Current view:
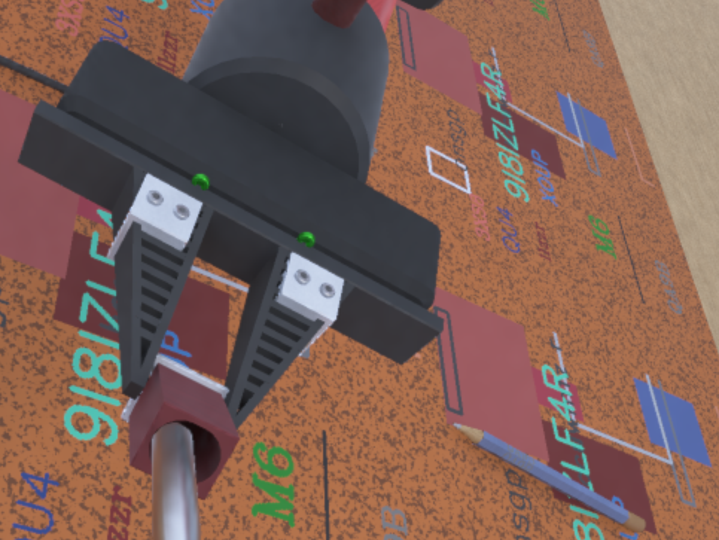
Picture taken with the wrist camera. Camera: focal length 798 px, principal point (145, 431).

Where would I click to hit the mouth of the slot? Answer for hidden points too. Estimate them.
(184, 452)

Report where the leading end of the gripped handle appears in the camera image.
(171, 430)

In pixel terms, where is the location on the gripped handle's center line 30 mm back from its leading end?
(175, 513)

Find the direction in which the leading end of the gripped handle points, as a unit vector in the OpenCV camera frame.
[0.01, -0.46, 0.89]

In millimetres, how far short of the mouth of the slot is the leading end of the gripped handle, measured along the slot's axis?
7.1 mm

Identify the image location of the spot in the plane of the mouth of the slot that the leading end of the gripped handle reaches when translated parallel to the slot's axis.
(169, 420)

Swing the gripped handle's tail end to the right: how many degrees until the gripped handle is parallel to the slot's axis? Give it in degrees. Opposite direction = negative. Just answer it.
3

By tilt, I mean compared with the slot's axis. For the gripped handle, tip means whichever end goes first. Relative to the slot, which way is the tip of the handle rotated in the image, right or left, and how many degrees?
Right, 3 degrees

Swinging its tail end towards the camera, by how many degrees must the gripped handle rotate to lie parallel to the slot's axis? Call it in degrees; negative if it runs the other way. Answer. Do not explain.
9

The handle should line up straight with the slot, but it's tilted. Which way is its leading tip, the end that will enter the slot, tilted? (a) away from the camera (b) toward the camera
b

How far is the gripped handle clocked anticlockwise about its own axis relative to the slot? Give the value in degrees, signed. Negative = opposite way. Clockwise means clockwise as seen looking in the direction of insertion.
44

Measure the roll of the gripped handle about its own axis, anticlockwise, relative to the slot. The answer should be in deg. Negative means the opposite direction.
44

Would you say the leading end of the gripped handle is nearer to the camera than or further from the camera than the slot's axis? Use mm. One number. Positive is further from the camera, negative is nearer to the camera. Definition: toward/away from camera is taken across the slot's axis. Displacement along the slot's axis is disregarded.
-7.7
